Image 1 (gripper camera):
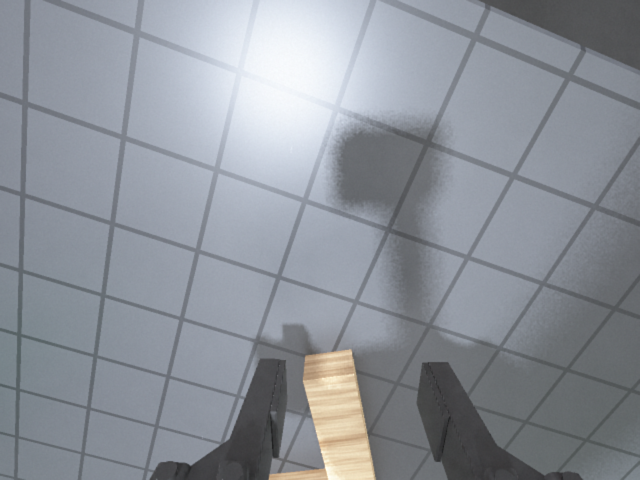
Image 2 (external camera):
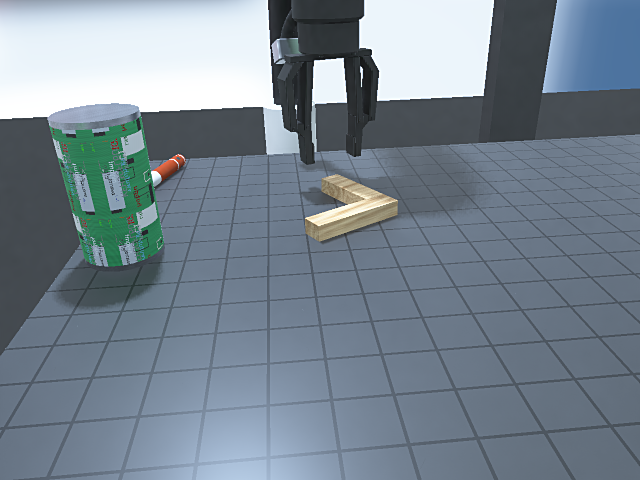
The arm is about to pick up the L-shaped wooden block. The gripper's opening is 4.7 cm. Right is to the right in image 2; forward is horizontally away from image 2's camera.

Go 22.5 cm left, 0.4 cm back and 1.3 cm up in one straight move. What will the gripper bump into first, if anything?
Nothing
